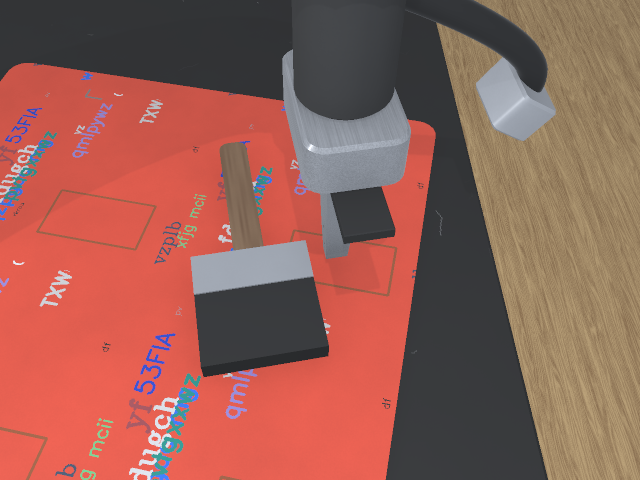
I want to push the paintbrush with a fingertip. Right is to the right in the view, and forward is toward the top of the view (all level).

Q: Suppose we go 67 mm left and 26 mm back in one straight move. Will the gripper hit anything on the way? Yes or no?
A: Yes
